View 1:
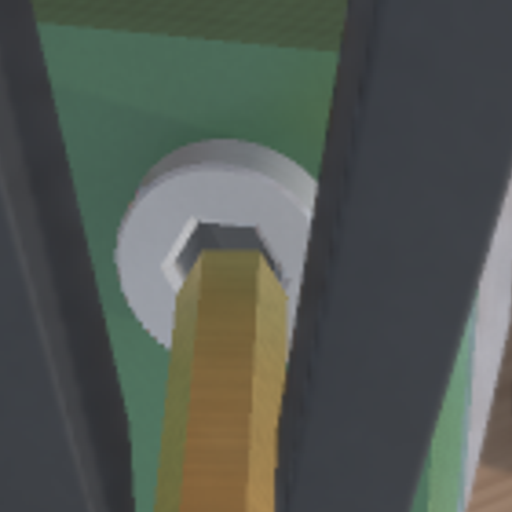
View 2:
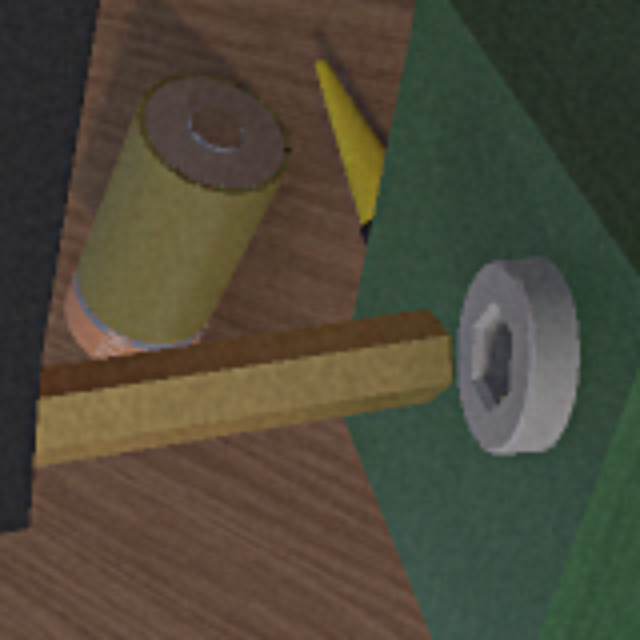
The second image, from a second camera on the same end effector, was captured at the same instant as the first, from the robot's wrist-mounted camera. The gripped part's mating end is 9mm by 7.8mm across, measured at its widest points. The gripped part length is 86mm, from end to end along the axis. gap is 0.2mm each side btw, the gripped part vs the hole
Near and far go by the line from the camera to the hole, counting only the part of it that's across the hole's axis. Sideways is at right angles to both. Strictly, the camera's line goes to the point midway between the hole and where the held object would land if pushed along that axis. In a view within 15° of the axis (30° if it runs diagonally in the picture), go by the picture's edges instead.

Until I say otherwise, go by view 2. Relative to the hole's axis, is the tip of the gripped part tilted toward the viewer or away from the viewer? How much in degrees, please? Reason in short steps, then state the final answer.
If it were straight, the gripped part would be seen about 70° from end-on
It's seen about 62° from end-on
Its tail end leans 70 - 62 = 8° toward the viewer, so its tip points away from the viewer
Answer: Away, 8°
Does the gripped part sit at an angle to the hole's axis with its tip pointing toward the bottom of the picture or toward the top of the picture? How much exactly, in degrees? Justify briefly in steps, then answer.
Tip at (435, 354)
30 mm back along its center line: (144, 400)
If it were straight, that would be at (130, 369)
The difference has a component of 31.3 px toward the bottom of the picture
At about 10.74 px/mm, that's 31.3 / 10.74 = 2.9 mm
Its tail end leans asin(2.9 / 30) = 6° that way, so its tip points toward the top of the picture
Answer: Up, 6°
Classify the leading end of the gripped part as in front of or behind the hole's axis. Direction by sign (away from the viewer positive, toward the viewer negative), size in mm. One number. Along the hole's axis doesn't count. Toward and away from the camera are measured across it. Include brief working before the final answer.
View 2: tip at (435, 354), hole at (491, 358)
View 1: tip at (232, 292), hole at (225, 274)
Let g be the gap along the axis, d the offset away from view 2's camera, and s the offset downward in view 2
s ≈ -0.6 mm
In view 2 it looks 5.2 mm out along the axis: 0.93 g + 0.38 d = 5.2
In view 1 it looks 1.0 mm out along the axis: 0.52 g + 0.73 d + 0.44 s = 1.0
Solving: g = 6.9 mm, d = -3.2 mm
Answer: -3.2
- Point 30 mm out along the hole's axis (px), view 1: (141, 473)
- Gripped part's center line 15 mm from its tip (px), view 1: (225, 391)
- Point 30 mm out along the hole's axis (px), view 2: (195, 373)
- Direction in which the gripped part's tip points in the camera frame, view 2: [0.96, -0.18, 0.22]
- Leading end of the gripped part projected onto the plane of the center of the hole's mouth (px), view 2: (503, 351)
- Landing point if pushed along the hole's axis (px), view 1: (249, 251)
